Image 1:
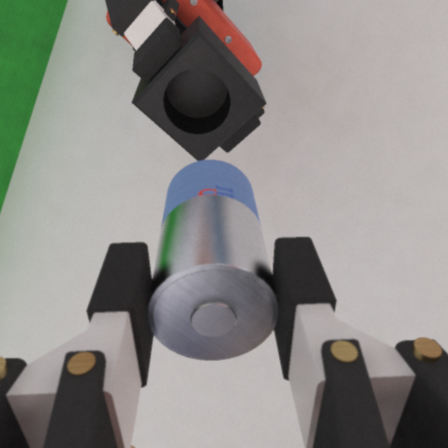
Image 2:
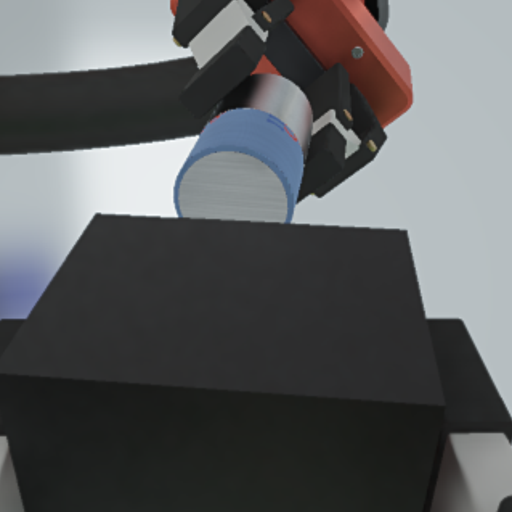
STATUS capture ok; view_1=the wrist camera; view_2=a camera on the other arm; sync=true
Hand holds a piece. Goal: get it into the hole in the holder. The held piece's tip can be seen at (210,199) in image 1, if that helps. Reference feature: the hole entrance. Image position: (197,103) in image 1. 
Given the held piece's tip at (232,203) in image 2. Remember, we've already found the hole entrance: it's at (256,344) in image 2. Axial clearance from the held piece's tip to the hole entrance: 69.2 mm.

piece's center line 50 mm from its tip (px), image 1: (212,287)
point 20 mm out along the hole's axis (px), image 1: (197,118)
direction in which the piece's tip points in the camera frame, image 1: [-0.05, -0.51, 0.86]
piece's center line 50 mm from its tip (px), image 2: (260,133)
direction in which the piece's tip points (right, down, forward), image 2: [-0.16, 0.56, -0.81]
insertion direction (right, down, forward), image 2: [-0.10, 0.53, -0.84]
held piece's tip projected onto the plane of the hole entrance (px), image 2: (188,364)
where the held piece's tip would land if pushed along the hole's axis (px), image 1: (206,126)

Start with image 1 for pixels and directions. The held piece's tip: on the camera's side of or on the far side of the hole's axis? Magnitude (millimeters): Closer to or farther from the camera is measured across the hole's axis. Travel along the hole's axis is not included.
far side, 12.7 mm

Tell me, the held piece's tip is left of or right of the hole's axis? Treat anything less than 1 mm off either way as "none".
right

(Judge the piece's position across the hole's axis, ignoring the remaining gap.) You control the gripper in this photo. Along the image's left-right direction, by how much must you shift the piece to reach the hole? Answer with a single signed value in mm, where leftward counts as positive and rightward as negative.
+4.3 mm

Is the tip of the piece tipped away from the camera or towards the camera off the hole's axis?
away

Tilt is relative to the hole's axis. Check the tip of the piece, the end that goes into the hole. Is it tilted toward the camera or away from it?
Away from it

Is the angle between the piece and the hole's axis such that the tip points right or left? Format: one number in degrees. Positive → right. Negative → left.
1

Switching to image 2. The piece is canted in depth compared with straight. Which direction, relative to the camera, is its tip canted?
Away from the camera

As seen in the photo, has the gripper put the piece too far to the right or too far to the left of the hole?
It has put it too far to the left.

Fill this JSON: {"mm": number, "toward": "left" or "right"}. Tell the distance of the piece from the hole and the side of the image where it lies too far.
{"mm": 11.1, "toward": "left"}
